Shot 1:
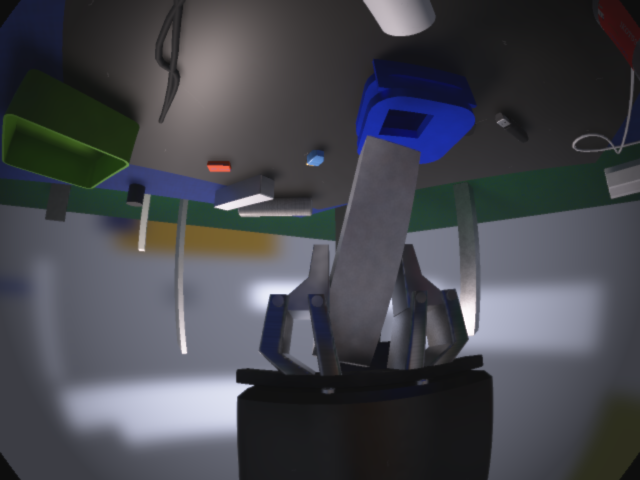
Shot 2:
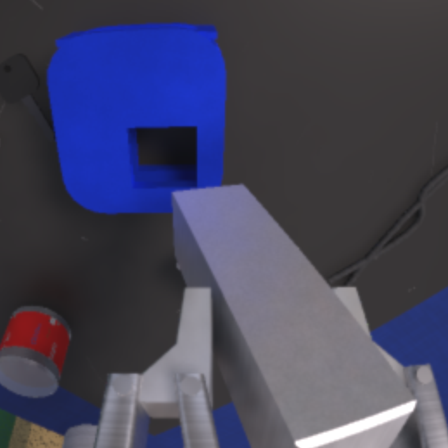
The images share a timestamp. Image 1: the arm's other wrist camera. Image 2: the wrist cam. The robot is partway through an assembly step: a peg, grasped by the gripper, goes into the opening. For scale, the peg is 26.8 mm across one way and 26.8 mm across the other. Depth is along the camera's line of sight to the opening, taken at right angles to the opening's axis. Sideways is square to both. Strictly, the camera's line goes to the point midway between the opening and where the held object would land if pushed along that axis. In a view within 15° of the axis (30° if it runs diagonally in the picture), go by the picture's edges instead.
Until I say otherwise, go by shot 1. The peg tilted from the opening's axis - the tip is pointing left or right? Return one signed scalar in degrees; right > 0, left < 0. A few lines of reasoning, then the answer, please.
Tip at [387, 152]
50 mm back along its center line: [367, 246]
If it were straight, that would be at [394, 249]
The difference has a component of 26.9 px left
At about 2.08 px/mm, that's 26.9 / 2.08 = 12.9 mm
Its back end leans asin(12.9 / 50) = 15° that way, so its tip points right
Answer: 15

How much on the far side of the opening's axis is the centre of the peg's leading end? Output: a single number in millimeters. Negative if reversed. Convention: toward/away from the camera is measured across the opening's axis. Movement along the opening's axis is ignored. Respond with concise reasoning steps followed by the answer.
Shot 1: tip at [387, 152], opening at [405, 125]
Shot 2: tip at [207, 218], opening at [163, 158]
Let g be the gap along the axis, d the offset away from shot 1's camera, and s the offset to the right in shot 1
s ≈ -12.3 mm
In shot 1 it looks 13.1 mm out along the axis: 0.83 g + 0.55 d + 0.03 s = 13.1
In shot 2 it looks 19.9 mm out along the axis: 0.41 g - 0.77 d + 0.48 s = 19.9
Solving: g = 28.4 mm, d = -18.4 mm
Answer: -18.4
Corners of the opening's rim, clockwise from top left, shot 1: [389, 109], [434, 115], [417, 138], [378, 134]
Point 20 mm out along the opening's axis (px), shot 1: [409, 152]
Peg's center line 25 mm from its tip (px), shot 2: [227, 253]
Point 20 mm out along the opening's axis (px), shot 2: [159, 179]
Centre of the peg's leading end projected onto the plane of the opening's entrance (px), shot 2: [205, 184]
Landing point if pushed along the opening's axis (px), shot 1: [382, 110]

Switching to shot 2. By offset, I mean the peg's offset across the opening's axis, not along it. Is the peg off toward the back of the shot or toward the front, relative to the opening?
Toward the back
